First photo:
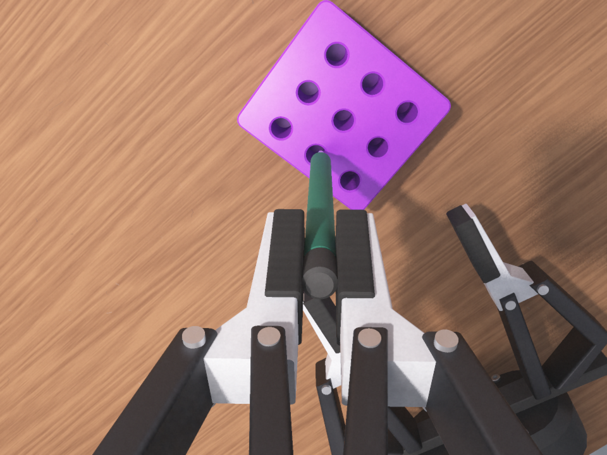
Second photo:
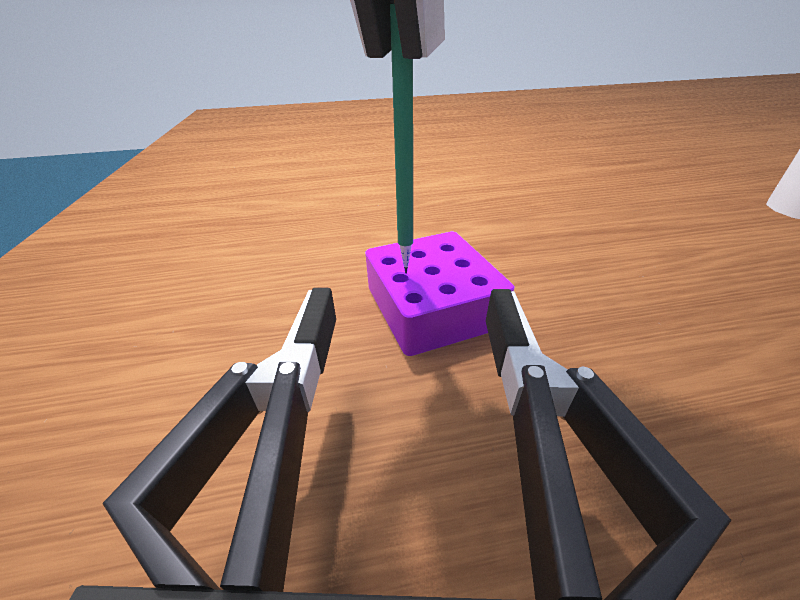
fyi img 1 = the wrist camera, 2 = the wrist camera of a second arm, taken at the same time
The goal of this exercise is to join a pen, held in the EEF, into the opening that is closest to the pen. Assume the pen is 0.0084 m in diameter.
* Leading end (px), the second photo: (406, 273)
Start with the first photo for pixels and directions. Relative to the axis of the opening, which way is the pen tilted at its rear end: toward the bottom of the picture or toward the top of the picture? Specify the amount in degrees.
0 degrees
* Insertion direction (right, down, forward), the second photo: [0.02, 0.79, 0.62]
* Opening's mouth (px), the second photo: (400, 277)
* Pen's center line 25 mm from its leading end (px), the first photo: (320, 165)
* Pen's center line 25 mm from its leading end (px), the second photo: (405, 233)
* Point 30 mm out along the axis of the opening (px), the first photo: (315, 173)
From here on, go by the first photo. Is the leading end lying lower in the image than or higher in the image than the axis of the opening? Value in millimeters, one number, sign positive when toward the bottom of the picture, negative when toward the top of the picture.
-2.6
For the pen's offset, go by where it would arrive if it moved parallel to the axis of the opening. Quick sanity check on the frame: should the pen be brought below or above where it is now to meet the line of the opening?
Below
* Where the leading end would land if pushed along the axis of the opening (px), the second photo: (406, 275)
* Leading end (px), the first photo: (320, 150)
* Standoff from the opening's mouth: 1.7 mm
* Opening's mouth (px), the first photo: (316, 155)
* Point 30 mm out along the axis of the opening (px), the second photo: (399, 228)
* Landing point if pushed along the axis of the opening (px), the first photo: (320, 149)
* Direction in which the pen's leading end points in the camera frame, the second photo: [0.02, 0.79, 0.62]
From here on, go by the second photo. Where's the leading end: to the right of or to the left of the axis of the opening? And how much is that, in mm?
Right, 3.2 mm
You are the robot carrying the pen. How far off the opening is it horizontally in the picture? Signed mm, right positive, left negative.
+3.2 mm
